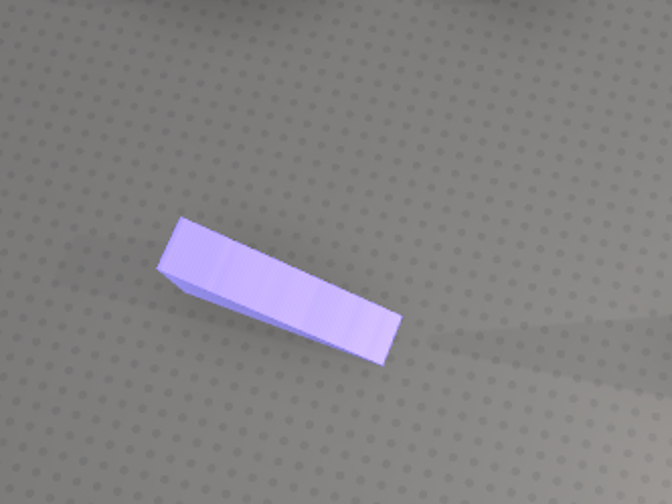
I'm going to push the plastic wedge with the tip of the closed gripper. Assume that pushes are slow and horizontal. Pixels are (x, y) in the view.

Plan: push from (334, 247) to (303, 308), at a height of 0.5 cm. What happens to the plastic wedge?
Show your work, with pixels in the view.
In the view, it goes mostly down.
The center of mass is at (258, 286). Projected to the push's height, it's at (262, 291).
The push's line passes right of the center of mass.
Pushing down, right of the center of mass, turns it clockwise.
Answer: It slides, and turns clockwise by about 30° (seen from above).
